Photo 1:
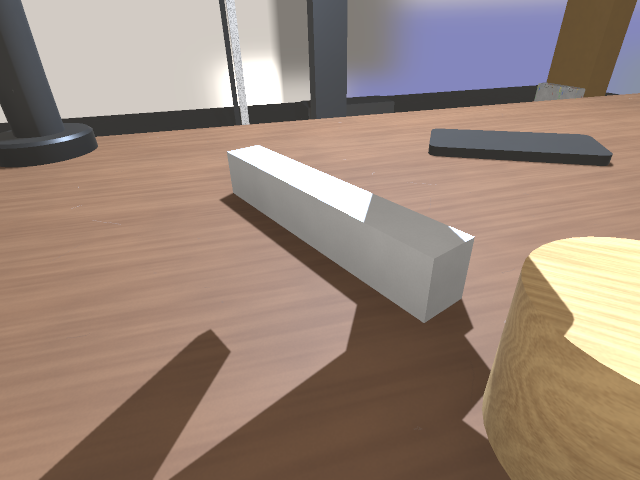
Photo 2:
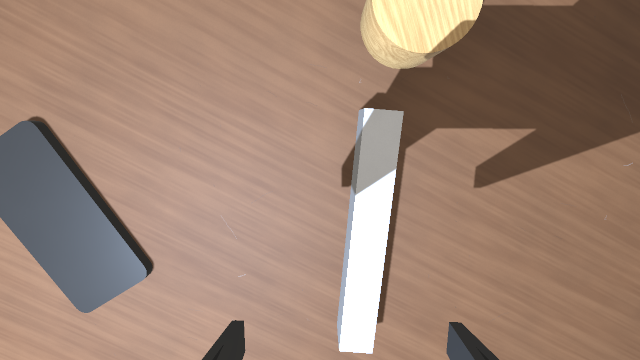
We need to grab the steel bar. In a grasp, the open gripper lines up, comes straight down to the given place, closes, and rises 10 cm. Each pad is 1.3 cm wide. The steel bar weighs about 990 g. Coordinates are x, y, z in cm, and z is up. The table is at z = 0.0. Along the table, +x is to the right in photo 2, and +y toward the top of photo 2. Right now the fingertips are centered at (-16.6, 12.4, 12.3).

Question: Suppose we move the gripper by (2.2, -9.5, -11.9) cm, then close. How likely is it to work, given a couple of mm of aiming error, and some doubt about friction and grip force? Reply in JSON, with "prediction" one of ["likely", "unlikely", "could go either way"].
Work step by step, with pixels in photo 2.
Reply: Open fingertips: (313, 339) and (406, 340)
Their height above the table: 0.4 cm
Way in: clear.
Between the pads: nothing. They close 0.3 cm to the side of it.
Answer: {"prediction": "unlikely"}

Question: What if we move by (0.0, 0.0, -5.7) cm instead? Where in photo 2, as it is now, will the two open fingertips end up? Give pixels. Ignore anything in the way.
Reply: (270, 266) and (406, 267)

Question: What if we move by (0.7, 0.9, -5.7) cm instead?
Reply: (281, 250) and (419, 251)
